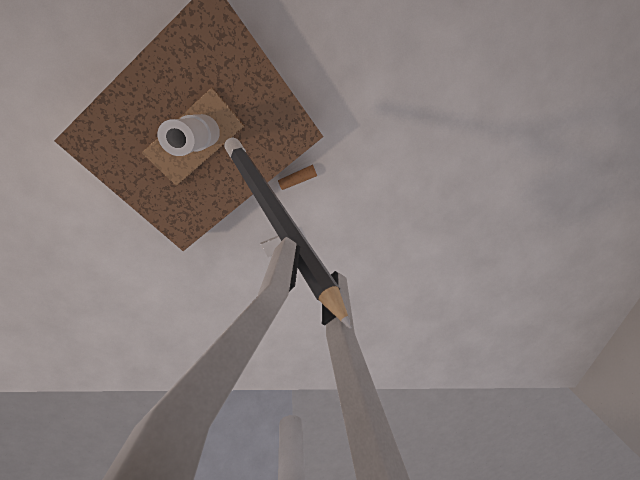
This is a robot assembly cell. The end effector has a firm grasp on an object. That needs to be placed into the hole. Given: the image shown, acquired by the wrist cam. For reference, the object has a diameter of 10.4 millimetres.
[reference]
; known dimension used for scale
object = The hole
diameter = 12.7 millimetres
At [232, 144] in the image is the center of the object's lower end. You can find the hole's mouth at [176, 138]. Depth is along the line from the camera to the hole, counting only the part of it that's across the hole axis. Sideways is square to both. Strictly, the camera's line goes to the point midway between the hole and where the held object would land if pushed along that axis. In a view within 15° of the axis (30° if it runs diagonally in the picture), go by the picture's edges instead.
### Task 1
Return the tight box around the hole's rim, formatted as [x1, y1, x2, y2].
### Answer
[166, 128, 186, 148]
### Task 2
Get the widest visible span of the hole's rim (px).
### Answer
22
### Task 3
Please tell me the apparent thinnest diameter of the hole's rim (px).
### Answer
18
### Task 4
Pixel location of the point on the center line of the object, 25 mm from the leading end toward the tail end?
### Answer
[244, 163]
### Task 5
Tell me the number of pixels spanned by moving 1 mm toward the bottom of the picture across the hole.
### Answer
1.7
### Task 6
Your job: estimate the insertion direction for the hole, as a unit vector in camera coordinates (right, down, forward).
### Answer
[-0.12, -0.42, 0.90]
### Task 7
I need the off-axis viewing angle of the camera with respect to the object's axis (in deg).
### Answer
29
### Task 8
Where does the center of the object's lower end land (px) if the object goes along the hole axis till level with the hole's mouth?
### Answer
[234, 142]
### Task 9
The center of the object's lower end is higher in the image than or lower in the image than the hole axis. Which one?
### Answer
lower
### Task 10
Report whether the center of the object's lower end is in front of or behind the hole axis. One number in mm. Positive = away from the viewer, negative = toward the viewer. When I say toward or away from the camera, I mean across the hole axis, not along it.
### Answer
-34
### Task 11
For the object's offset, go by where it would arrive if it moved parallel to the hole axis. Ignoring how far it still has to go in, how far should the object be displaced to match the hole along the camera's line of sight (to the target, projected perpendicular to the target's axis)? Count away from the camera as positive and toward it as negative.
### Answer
+34 mm
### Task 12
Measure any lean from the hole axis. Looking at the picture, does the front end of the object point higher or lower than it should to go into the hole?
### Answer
higher
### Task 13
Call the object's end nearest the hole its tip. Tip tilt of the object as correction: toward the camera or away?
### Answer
As correction, the tip should be tilted 16° toward the camera.
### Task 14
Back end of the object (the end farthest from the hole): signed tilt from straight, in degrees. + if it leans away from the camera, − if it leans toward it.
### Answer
-16°
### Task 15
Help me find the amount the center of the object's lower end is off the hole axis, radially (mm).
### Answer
38
